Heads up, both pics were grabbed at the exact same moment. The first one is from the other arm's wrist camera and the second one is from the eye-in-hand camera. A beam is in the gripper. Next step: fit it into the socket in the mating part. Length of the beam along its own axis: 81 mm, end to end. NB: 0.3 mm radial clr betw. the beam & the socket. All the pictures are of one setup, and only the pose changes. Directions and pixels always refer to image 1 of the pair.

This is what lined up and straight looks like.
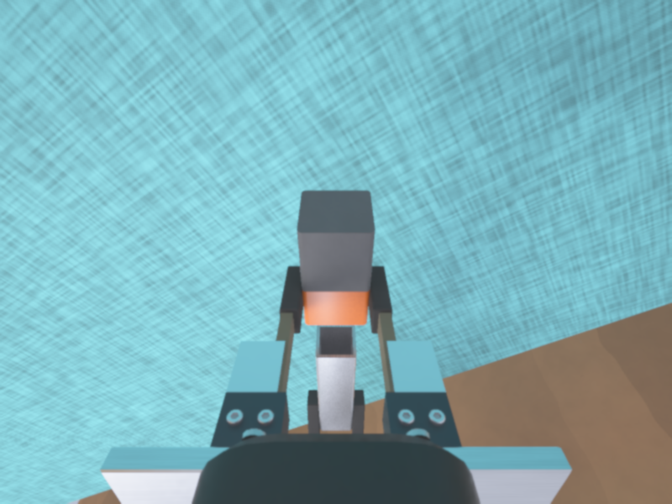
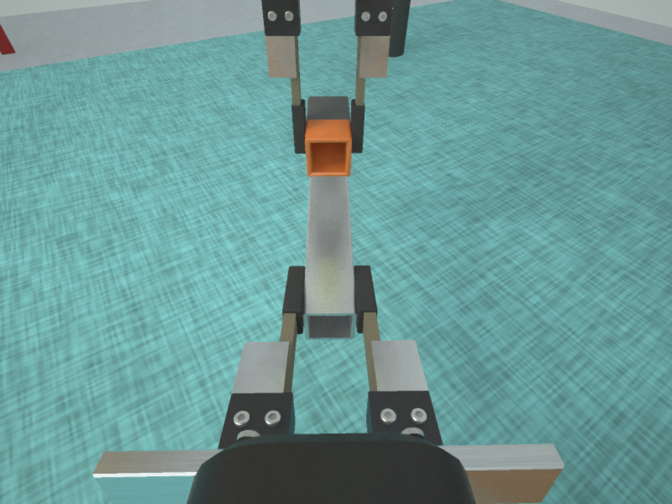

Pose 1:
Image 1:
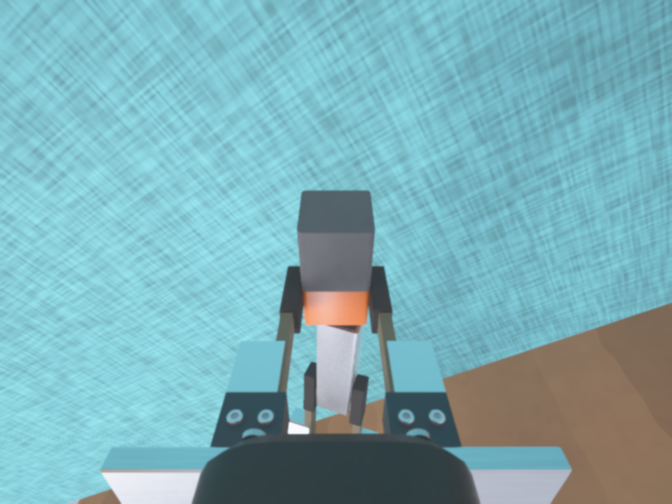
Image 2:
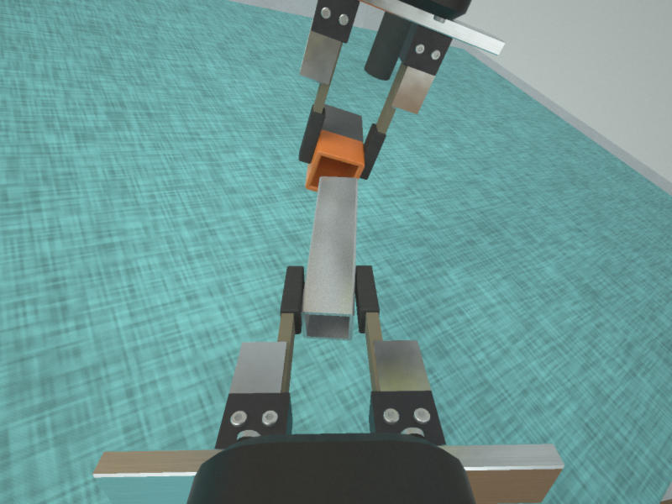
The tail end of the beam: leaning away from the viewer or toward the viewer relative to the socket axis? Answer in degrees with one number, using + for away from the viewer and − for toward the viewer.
0
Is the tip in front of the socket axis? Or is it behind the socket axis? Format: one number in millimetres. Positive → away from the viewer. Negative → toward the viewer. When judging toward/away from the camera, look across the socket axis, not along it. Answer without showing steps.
1.8
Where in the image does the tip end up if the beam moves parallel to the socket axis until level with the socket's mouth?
[343, 298]
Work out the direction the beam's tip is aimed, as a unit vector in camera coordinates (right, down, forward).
[0.04, -0.74, -0.67]
